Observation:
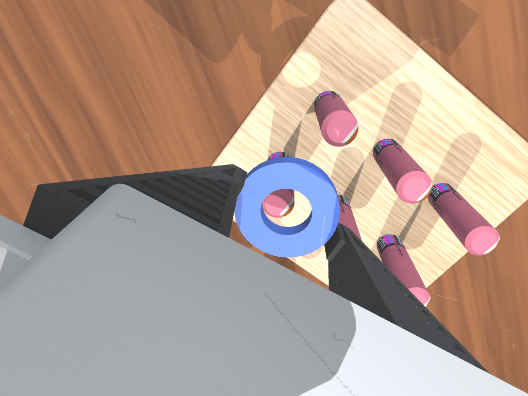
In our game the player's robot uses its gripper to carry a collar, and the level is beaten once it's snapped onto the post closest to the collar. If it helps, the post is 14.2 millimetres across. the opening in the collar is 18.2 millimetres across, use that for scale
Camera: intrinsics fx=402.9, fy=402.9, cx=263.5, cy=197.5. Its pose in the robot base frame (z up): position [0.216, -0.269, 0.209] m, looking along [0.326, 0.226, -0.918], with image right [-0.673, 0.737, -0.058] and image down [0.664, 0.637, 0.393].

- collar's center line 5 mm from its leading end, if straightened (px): (287, 210)
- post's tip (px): (277, 204)
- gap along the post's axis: 17.2 mm
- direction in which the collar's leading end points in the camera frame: [0.11, -0.41, 0.91]
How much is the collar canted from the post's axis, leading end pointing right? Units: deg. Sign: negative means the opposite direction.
3
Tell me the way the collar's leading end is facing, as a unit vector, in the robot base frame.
[-0.05, 0.02, -1.00]
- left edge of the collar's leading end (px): (237, 201)
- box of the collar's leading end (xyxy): [237, 156, 338, 248]
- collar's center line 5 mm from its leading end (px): (286, 210)
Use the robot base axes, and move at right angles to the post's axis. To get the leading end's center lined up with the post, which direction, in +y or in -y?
+y
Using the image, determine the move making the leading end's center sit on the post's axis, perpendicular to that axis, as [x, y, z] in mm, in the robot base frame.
[8.2, 2.1, 0.0]
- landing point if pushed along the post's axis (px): (287, 187)
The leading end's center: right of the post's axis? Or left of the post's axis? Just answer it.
right
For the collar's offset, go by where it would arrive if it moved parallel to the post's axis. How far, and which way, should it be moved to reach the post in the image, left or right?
3.8 mm left
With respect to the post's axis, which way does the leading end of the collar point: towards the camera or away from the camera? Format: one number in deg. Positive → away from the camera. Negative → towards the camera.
-1
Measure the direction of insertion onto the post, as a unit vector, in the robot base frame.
[0.00, 0.00, -1.00]
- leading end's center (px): (287, 204)
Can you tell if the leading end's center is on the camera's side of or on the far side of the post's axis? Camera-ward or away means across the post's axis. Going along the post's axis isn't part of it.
camera's side
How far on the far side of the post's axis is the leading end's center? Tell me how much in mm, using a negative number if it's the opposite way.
-7.6
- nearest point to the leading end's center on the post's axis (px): (276, 223)
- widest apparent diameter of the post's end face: 25 px
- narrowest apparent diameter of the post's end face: 22 px
